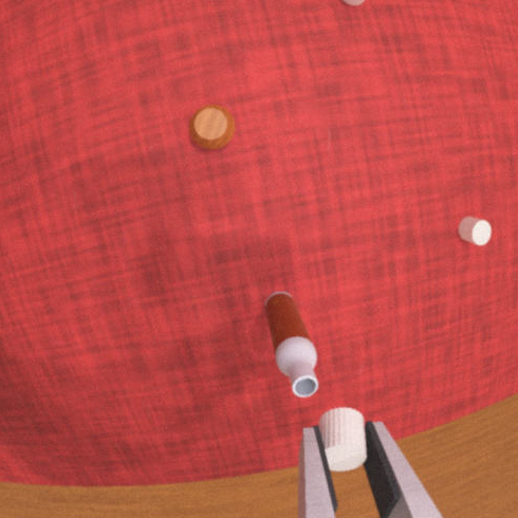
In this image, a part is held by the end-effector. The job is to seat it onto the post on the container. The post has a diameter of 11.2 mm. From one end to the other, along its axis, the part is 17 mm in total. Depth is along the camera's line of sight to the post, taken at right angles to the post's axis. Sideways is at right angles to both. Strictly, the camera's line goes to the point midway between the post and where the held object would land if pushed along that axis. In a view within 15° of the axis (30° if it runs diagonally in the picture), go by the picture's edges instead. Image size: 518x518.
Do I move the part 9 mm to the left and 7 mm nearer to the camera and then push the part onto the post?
Not yet. Swing the part's back end 15° to the right and 7° nearer to the camera, pivoting on its leading end. Then make that move, and push it straight on.
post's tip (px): [305, 386]
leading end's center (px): [341, 422]
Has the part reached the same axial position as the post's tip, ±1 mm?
no
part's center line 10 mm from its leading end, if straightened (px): [347, 439]
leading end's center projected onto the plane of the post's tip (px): [329, 391]
